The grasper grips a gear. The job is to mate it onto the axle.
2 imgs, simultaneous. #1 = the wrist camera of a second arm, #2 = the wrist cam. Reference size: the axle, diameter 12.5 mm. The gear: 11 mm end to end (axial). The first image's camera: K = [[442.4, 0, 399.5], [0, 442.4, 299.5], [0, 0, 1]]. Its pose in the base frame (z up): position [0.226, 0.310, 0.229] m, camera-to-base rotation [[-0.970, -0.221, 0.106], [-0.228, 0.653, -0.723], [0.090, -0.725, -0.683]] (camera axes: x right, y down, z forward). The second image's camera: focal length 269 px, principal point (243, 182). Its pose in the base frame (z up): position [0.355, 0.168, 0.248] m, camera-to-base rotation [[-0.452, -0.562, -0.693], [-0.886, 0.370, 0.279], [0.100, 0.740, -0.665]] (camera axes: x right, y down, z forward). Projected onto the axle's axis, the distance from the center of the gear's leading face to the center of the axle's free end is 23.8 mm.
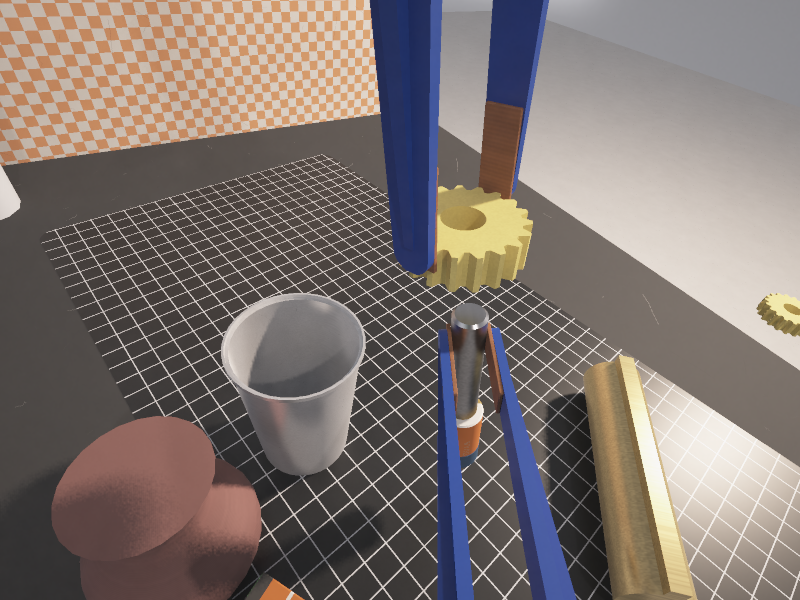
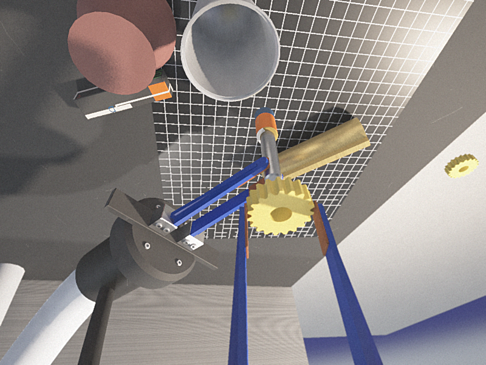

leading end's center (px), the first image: (459, 250)
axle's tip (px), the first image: (470, 313)
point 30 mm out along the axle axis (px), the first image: (476, 240)
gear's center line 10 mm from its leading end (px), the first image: (462, 222)
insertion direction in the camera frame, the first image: [0.05, 0.73, 0.69]
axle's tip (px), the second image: (273, 181)
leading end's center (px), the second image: (277, 200)
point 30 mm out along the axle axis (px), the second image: (278, 214)
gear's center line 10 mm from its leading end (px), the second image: (280, 212)
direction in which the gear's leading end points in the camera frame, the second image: [-0.06, -0.68, 0.73]
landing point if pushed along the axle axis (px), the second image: (274, 174)
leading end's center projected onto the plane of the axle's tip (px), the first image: (456, 306)
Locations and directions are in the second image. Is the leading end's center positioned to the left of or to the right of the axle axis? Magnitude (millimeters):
right, 0.9 mm
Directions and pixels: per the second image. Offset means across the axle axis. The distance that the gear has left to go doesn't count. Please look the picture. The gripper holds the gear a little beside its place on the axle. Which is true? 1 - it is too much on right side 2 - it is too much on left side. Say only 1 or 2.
1
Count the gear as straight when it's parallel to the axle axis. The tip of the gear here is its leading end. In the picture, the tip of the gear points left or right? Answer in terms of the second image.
left
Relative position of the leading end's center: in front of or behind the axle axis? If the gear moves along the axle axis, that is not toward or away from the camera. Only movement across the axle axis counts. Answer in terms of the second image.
in front
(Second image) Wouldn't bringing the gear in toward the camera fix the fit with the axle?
No
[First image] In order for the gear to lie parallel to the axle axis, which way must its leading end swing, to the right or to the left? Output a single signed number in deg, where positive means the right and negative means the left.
2
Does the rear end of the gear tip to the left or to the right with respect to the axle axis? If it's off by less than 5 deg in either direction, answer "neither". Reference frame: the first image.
neither
